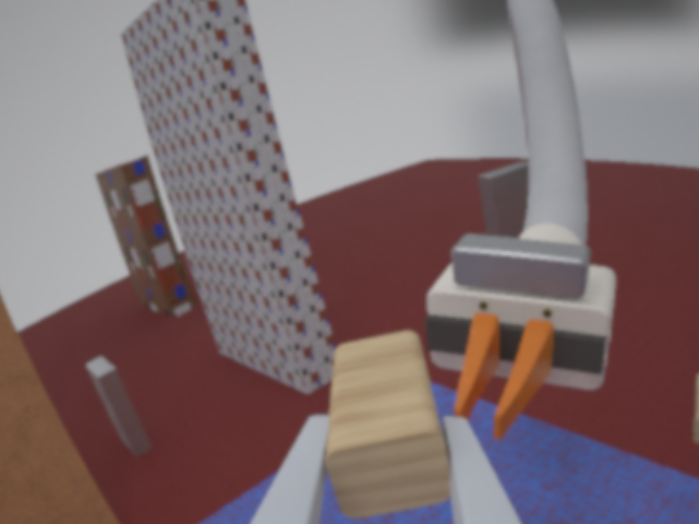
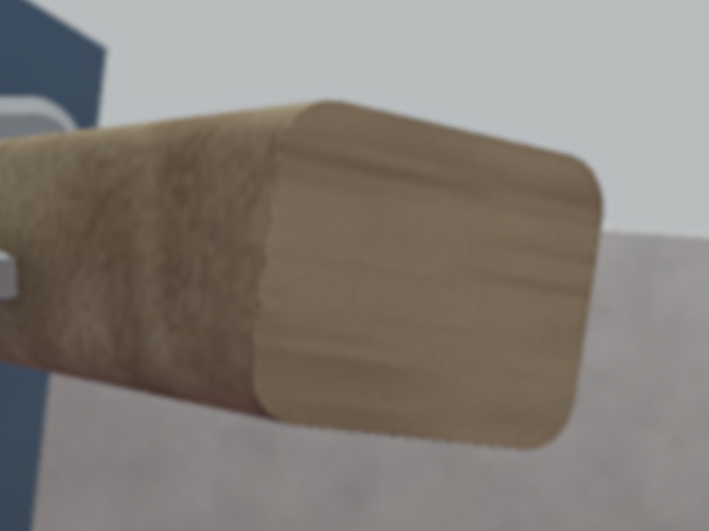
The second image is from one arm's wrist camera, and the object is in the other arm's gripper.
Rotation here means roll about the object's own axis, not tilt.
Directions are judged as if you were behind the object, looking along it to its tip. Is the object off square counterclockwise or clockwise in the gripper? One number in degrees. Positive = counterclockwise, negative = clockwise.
+12
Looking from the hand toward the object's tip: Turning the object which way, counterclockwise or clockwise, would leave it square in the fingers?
Clockwise
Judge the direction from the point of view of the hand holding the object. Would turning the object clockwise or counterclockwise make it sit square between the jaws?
Clockwise
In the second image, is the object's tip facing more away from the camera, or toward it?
Toward
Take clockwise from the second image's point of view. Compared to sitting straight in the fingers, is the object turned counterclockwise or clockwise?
Clockwise
